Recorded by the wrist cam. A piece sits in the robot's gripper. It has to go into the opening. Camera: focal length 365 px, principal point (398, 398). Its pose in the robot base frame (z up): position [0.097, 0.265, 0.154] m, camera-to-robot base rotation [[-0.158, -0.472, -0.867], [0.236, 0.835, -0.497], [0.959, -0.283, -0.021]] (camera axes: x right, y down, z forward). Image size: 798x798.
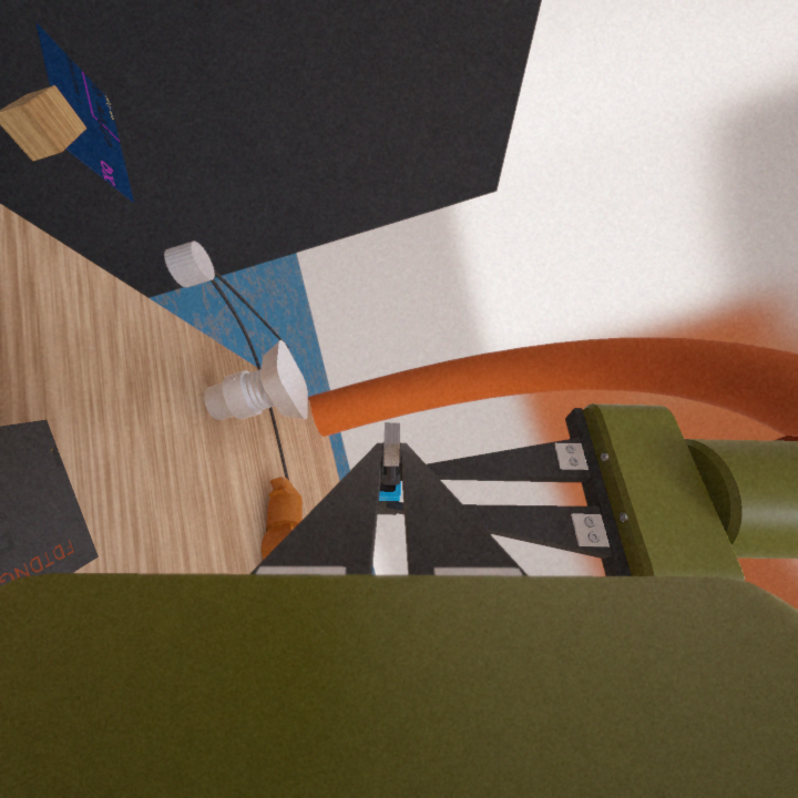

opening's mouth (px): (387, 483)
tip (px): (391, 477)
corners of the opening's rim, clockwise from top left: (378, 474), (396, 474), (395, 492), (377, 491)
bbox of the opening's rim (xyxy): [377, 474, 396, 492]
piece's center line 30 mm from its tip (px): (391, 441)
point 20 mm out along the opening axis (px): (388, 470)
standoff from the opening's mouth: 12.4 mm
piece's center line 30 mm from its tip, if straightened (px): (394, 454)
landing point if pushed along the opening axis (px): (390, 484)
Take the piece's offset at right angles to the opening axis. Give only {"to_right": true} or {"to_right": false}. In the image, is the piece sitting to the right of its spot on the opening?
{"to_right": true}
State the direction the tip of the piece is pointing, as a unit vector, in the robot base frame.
[-0.94, 0.23, -0.24]
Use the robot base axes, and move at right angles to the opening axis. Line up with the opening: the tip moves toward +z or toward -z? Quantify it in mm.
-z, 1.6 mm
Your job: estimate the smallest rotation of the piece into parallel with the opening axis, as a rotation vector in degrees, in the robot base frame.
[-3, 1, 13]
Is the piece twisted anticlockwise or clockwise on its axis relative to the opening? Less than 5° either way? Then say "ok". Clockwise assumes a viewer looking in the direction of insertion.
ok
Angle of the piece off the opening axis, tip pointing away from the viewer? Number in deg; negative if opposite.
-13.0
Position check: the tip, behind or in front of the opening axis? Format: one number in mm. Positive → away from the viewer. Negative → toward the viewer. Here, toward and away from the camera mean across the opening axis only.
-0.9
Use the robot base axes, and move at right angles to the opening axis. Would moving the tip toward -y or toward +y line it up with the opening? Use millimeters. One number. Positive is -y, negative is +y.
1.5
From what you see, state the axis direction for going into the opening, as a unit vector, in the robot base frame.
[-0.98, 0.00, -0.22]
